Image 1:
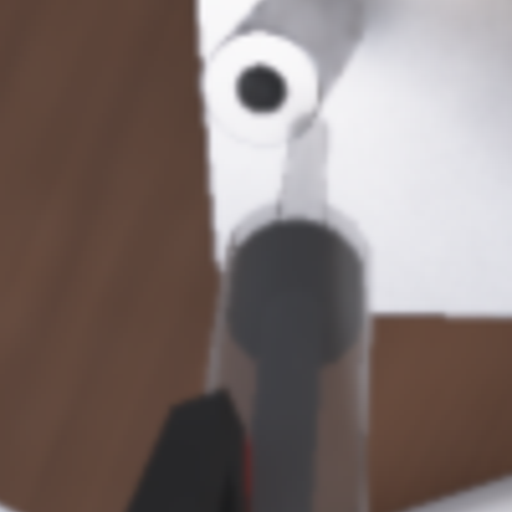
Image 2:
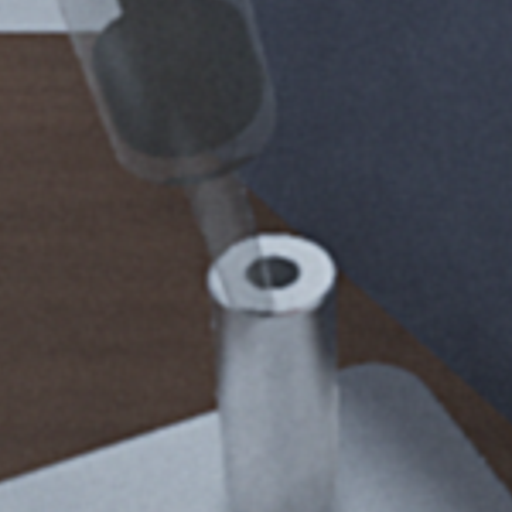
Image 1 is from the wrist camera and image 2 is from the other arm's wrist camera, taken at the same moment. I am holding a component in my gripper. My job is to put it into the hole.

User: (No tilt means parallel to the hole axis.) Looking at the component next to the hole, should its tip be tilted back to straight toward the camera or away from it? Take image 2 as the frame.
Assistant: Its tip should be tilted back toward the camera.

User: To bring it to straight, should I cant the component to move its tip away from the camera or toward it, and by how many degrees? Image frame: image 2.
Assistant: Tip toward the camera, 11.3°

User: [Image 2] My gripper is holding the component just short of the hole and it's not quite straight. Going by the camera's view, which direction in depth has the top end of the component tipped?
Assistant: Toward the camera

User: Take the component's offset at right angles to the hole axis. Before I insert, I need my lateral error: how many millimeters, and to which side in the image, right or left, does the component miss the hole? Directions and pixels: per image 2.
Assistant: 1.9 mm, left

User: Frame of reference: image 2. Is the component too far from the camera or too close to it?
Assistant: Too close to the camera, by 5.7 mm.

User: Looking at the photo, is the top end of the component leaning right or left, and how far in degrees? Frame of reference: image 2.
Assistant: Left, 9.4°

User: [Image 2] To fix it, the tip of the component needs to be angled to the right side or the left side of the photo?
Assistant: It needs to be angled to the left side.
